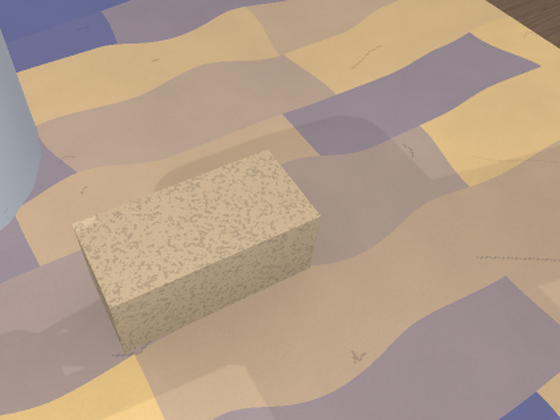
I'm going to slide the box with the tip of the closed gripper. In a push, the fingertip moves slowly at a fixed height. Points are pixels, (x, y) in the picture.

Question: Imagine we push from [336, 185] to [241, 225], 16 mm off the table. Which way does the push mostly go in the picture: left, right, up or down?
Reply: left

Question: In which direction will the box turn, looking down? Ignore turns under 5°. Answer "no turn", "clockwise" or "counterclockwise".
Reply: no turn
